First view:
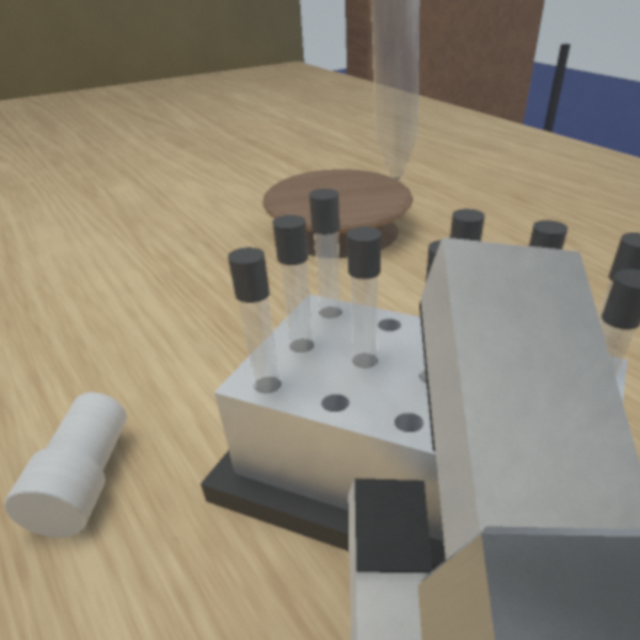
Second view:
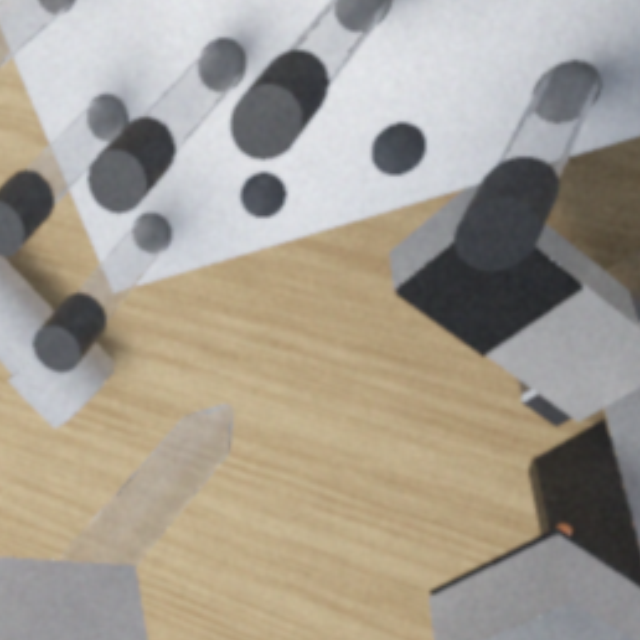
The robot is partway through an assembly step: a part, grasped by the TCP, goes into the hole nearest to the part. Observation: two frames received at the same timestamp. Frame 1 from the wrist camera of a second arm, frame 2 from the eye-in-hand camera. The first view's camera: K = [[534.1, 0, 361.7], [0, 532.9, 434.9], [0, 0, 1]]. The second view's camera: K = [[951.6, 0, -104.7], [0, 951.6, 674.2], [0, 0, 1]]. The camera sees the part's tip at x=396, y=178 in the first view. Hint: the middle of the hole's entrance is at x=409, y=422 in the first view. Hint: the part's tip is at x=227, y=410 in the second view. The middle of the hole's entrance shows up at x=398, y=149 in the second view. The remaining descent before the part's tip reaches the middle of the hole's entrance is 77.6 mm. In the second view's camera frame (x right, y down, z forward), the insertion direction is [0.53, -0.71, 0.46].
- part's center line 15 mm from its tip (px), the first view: x=396, y=101
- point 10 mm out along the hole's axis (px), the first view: x=410, y=399
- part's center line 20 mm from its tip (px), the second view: x=166, y=481
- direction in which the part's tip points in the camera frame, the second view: [0.61, -0.66, 0.44]
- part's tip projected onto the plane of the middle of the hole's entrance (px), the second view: x=373, y=182
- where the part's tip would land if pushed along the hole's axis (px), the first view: x=388, y=426
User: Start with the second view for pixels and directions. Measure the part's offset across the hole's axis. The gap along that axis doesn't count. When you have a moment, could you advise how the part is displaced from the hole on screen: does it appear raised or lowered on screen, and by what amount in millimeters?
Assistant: Lowered, 7 mm
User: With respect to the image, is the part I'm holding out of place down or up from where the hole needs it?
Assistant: down
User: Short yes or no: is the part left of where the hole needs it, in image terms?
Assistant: Yes
